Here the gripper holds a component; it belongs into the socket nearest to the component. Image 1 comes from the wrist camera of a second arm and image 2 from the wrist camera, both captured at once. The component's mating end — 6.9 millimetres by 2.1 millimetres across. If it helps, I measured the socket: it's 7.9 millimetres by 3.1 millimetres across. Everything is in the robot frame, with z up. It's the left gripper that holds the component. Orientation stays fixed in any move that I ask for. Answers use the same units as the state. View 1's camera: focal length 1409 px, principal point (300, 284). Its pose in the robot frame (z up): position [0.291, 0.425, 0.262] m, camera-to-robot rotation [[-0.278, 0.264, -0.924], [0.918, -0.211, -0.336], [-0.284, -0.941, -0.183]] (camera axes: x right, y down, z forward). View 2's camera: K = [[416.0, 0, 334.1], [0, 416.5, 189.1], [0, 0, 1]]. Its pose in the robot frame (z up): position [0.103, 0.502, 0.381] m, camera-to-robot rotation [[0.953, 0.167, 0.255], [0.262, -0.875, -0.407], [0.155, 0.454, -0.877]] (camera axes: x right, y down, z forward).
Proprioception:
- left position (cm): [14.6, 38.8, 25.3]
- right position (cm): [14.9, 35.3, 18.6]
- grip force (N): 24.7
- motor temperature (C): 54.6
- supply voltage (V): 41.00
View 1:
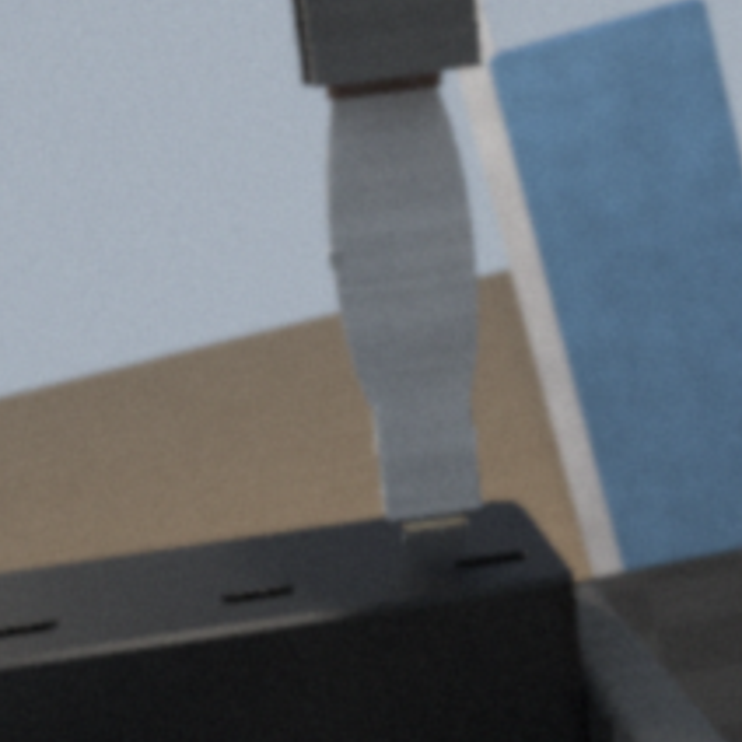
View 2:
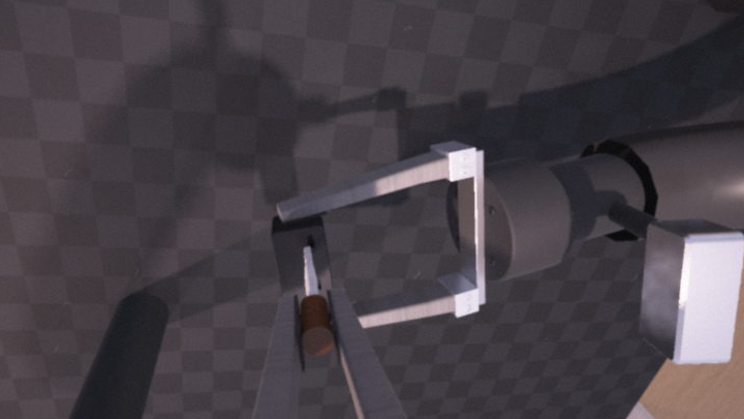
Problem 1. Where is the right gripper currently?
[14.9, 35.3, 18.6]
